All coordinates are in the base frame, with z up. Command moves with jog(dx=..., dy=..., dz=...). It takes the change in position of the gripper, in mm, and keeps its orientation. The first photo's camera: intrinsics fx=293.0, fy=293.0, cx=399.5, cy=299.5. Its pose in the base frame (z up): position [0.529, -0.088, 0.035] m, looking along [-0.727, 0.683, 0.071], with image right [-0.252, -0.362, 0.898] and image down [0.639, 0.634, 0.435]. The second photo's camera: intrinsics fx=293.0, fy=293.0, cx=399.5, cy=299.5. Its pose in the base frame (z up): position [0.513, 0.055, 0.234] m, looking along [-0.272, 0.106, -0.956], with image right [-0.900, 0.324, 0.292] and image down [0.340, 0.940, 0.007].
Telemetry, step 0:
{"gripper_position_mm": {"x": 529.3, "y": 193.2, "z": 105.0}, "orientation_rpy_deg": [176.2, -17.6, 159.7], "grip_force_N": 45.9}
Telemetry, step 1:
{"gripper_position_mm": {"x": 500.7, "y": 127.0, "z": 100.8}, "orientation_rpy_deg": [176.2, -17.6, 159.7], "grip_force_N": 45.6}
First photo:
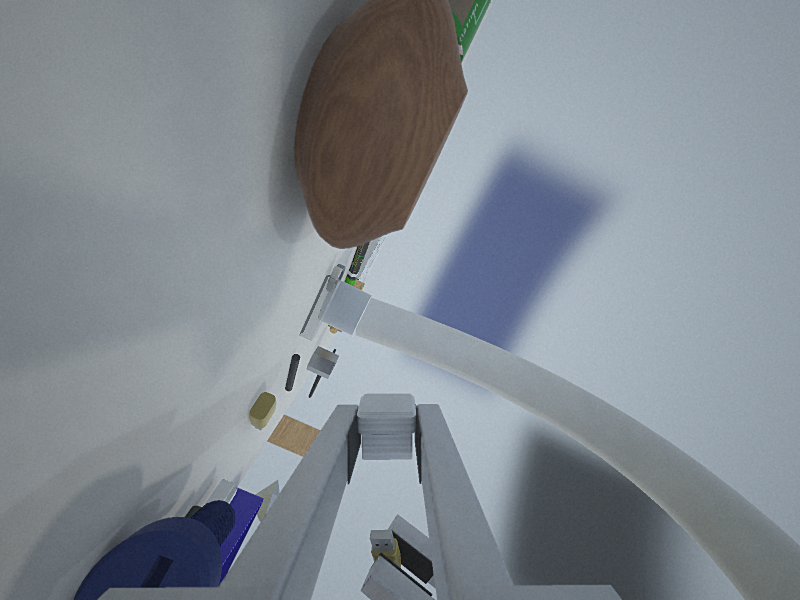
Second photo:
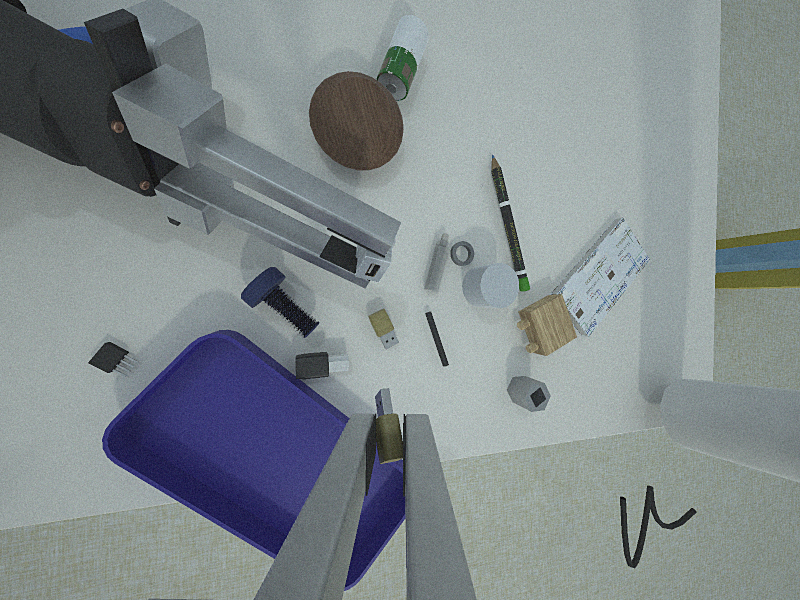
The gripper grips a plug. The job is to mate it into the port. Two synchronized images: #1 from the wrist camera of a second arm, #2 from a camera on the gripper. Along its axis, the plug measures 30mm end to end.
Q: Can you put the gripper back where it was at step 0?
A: jog(dx=28.6, dy=66.2, dz=4.2)

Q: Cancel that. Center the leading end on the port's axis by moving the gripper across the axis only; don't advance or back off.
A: jog(dx=9.1, dy=-8.5, dz=5.1)
